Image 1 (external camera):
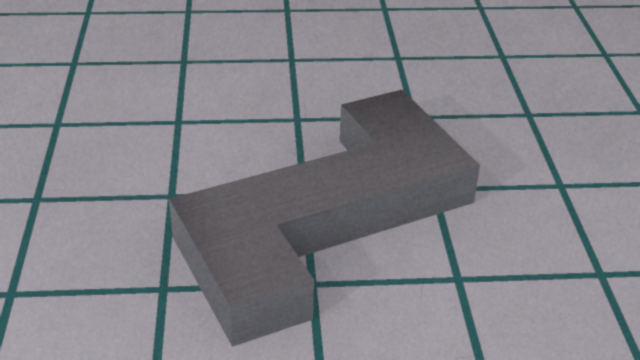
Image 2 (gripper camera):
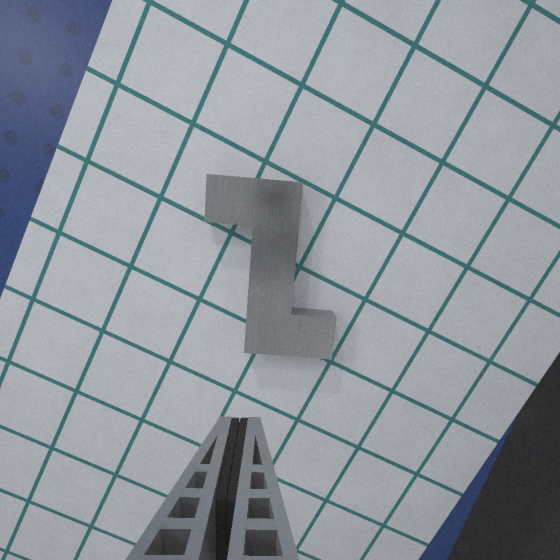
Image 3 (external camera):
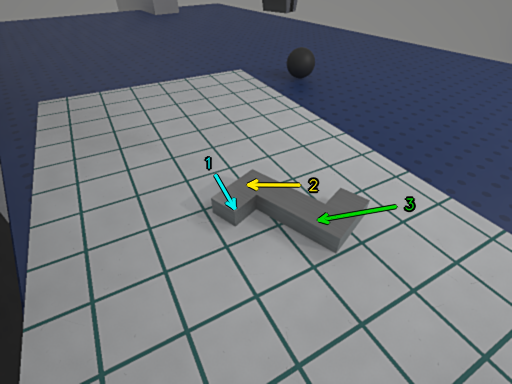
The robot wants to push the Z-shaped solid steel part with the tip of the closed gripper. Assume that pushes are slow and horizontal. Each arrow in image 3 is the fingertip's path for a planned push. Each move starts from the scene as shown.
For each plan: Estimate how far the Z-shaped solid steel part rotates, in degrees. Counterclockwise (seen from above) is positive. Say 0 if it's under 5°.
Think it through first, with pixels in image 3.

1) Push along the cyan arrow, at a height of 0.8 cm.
Center of mass: (289, 206)
Path: (215, 175) to (234, 208)
Looking along the push, its line passes 4.8 cm right of the center of mass.
Pushing on the right turns it counterclockwise.
Answer: 15

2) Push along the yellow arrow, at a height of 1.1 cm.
Center of mass: (289, 206)
Path: (299, 185) to (248, 184)
Looking along the push, its line passes 3.2 cm right of the center of mass.
Pushing on the right turns it counterclockwise.
Answer: 15
